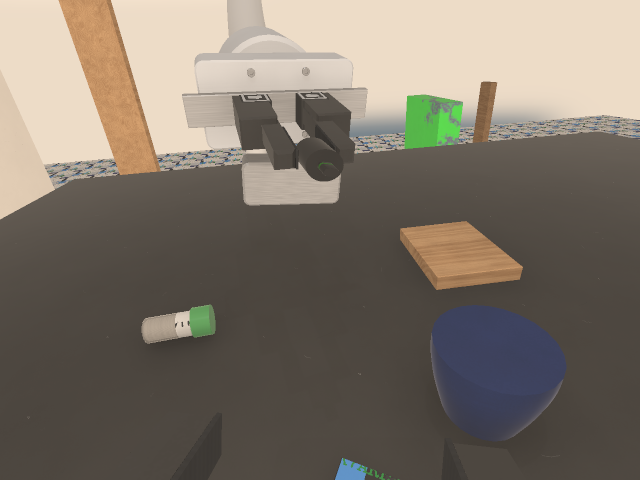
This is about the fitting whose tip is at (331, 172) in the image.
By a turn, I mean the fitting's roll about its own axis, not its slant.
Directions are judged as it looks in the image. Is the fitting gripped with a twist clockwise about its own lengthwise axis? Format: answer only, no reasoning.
yes
